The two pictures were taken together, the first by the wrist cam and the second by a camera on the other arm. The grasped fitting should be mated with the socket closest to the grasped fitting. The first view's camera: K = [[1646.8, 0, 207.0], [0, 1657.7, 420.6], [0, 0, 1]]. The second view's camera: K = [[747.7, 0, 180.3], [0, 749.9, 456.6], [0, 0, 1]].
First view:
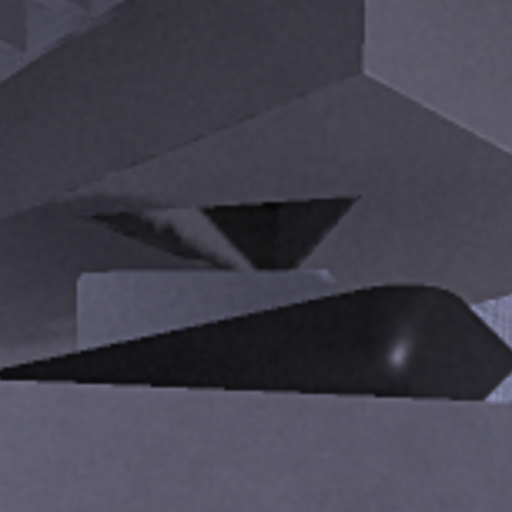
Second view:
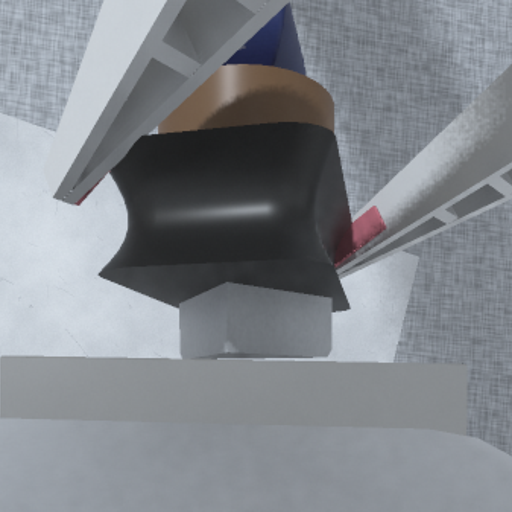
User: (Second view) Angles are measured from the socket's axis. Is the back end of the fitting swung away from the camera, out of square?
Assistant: No
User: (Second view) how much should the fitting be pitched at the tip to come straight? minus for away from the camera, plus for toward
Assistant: +5°
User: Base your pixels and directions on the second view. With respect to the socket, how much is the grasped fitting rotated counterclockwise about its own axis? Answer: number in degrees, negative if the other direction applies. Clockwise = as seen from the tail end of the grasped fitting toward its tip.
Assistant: -18
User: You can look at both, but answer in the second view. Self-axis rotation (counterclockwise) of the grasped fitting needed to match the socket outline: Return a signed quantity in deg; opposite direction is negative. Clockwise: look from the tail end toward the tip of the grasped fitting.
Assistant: +18
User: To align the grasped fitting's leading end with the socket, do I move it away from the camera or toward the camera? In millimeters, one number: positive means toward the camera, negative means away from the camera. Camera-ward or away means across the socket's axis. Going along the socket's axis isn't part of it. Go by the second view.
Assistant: +4.4
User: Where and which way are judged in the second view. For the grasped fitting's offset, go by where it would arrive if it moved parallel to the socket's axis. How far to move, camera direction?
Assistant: 4.4 mm toward the camera.
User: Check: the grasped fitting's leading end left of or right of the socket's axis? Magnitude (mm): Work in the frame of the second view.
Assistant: left, 0.6 mm
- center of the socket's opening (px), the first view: [236, 238]
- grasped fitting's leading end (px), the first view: [202, 298]
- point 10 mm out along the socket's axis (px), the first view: [232, 335]
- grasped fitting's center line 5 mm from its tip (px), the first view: [204, 345]
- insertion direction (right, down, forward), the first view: [0.04, -0.96, 0.27]
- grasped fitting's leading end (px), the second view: [245, 356]
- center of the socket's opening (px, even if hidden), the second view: [249, 388]
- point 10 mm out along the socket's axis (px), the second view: [250, 319]
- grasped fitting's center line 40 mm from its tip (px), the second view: [246, 81]
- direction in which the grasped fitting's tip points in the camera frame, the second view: [0.00, 1.00, 0.09]
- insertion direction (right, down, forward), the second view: [-0.01, 1.00, 0.00]
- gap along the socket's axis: 5.2 mm
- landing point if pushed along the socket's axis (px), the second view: [245, 391]
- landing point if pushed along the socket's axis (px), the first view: [204, 248]
